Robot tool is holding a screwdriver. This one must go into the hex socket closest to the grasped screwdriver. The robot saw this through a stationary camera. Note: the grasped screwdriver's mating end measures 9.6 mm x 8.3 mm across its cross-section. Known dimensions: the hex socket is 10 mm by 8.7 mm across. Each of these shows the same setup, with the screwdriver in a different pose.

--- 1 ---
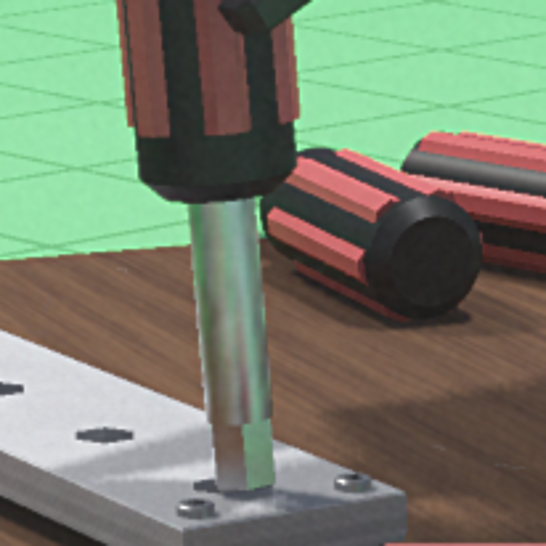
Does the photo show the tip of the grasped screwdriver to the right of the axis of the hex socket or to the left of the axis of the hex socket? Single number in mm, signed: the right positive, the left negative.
3.1
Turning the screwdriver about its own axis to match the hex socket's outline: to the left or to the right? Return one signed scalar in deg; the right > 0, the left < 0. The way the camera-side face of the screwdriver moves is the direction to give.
-2
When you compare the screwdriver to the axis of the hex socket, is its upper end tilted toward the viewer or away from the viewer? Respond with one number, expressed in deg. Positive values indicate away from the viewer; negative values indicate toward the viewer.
2
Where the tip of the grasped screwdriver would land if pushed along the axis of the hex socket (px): (246, 493)
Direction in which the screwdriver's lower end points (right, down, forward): [0.08, 0.97, 0.22]

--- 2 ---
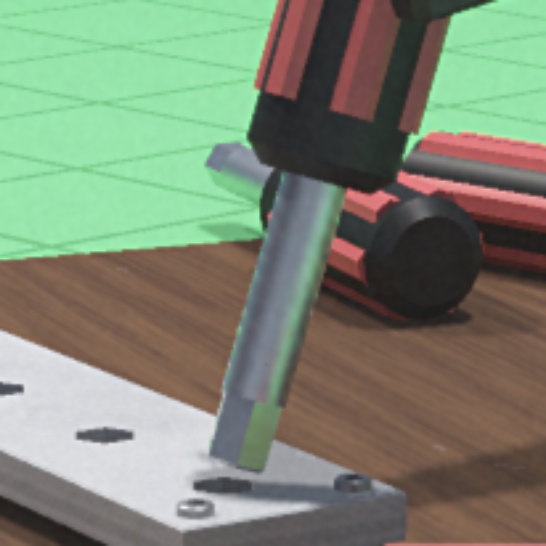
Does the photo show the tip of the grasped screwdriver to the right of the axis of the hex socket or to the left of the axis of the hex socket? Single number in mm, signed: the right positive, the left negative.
1.4
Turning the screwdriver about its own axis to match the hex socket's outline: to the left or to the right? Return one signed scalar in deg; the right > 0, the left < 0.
0
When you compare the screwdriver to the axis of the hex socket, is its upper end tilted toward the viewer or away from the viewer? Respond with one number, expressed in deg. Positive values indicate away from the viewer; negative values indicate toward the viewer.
10
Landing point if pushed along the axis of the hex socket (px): (234, 487)
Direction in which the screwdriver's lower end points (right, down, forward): [-0.28, 0.96, 0.06]

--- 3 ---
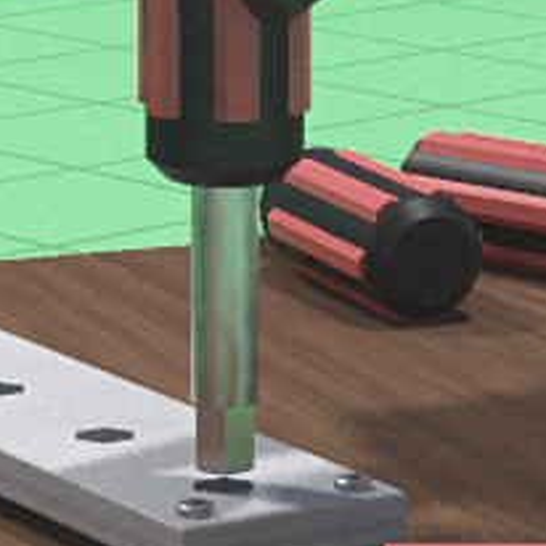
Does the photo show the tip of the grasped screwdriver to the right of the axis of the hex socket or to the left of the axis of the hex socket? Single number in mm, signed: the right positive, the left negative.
0.1
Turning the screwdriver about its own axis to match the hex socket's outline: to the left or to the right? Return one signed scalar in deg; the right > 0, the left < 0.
0
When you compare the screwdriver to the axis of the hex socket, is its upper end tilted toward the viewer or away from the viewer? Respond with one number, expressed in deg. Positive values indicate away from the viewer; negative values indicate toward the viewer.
0
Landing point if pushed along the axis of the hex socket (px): (224, 485)
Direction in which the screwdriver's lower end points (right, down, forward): [-0.01, 0.97, 0.25]

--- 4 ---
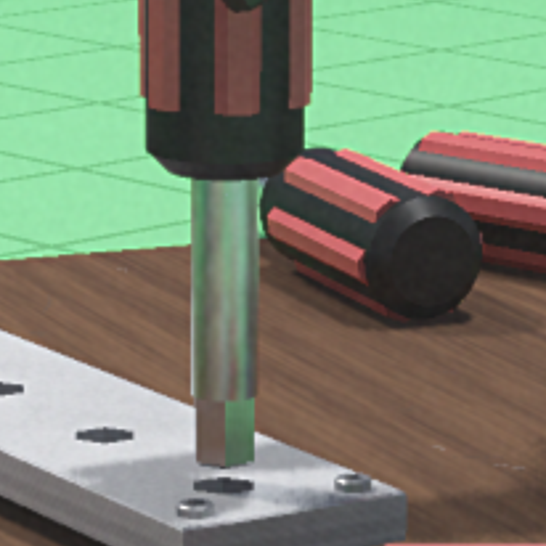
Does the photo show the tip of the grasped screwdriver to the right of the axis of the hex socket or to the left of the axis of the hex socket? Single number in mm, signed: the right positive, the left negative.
0.1
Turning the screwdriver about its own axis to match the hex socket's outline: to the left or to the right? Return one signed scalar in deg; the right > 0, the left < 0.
0
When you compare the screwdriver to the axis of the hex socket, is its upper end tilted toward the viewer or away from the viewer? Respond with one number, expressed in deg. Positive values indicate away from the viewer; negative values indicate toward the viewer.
0
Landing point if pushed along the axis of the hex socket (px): (224, 485)
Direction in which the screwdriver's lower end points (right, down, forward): [-0.01, 0.97, 0.25]

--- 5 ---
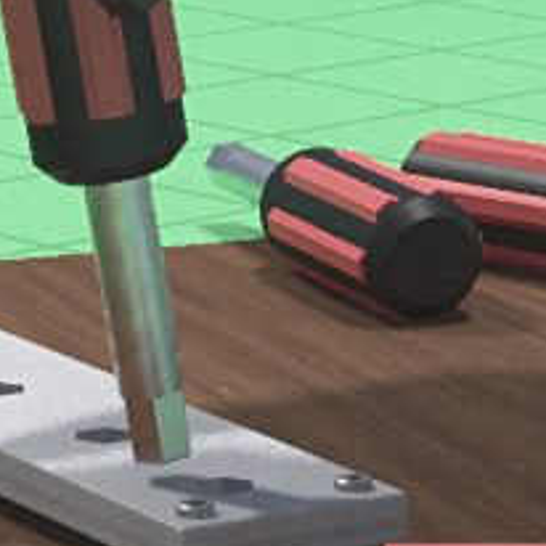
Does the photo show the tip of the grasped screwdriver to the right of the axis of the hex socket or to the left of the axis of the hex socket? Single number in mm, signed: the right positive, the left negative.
-8.6
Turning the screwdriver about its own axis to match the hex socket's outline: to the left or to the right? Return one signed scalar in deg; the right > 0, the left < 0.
0
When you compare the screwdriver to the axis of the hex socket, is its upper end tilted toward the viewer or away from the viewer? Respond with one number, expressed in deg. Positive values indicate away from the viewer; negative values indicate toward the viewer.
-1
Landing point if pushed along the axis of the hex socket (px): (163, 479)
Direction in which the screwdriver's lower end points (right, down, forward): [0.15, 0.95, 0.27]

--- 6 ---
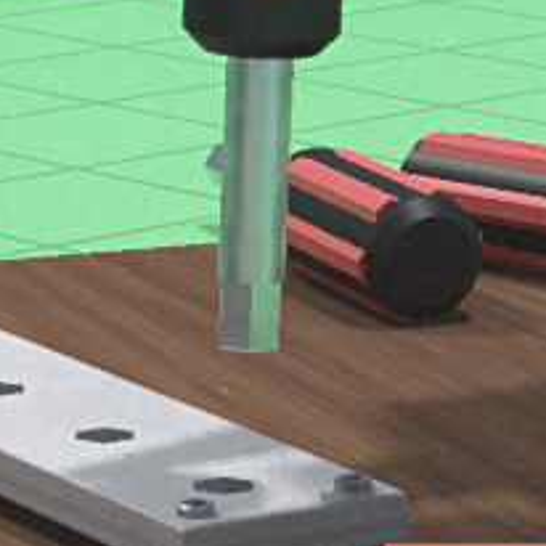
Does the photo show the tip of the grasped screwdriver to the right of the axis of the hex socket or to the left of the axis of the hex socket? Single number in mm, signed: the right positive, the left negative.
3.4
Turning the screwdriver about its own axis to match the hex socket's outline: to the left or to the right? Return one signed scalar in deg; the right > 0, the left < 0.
0
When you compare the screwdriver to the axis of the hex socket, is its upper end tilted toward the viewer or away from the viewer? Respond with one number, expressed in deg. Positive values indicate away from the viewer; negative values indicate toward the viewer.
2
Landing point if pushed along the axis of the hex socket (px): (247, 482)
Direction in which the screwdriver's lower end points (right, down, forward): [-0.05, 0.97, 0.22]

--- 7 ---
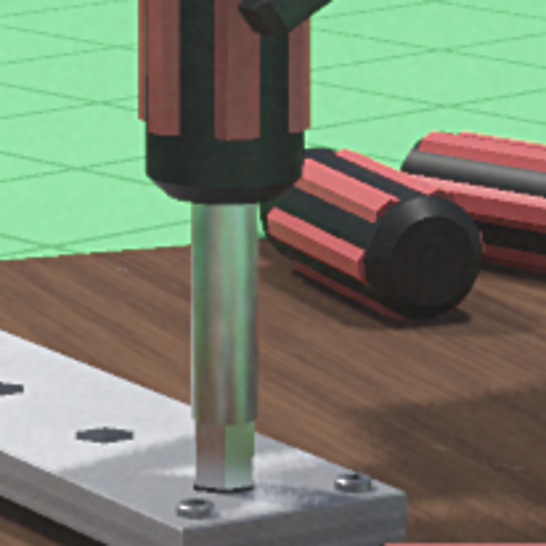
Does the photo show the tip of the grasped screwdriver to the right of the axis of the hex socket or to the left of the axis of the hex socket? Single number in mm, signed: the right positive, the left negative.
0.0
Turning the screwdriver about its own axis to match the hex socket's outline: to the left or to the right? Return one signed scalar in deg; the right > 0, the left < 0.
0
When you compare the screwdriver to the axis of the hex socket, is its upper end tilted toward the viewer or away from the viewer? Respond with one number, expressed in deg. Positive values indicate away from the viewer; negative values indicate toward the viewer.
0
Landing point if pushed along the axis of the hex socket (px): (224, 485)
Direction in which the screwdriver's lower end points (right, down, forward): [-0.01, 0.97, 0.25]

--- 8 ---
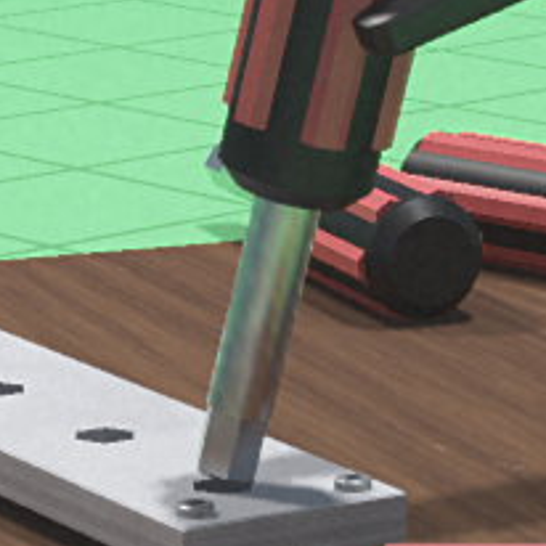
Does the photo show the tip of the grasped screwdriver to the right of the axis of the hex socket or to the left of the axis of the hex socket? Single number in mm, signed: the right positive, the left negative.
0.0
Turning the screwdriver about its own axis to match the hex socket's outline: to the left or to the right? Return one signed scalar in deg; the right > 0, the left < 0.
-2
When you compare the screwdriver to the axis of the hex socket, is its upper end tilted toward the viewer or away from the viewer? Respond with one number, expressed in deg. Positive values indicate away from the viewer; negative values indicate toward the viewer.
-3
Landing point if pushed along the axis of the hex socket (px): (223, 485)
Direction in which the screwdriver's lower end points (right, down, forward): [-0.23, 0.93, 0.28]
